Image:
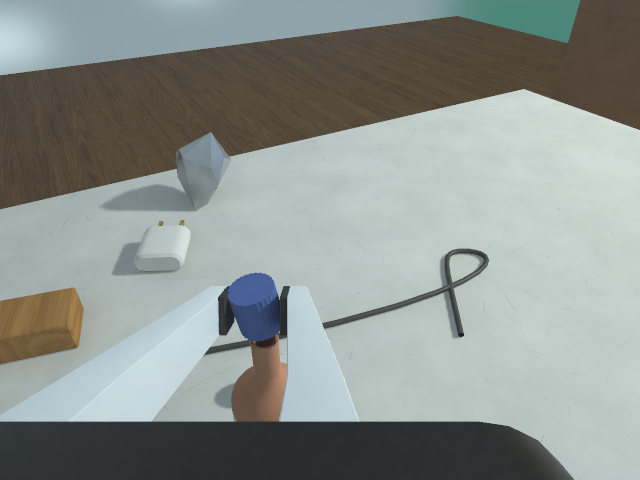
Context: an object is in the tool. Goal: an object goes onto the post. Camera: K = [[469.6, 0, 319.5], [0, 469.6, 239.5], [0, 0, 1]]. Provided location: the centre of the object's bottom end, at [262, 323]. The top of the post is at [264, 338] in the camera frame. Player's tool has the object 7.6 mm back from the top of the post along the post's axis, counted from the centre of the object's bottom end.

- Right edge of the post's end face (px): [278, 336]
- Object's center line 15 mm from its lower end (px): [252, 293]

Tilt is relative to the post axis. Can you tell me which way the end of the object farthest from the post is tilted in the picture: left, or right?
Left

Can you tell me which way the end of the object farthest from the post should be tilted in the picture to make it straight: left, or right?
Right
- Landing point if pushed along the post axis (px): [264, 338]
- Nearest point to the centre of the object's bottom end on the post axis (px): [262, 323]

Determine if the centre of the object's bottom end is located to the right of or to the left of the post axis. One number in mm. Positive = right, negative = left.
0
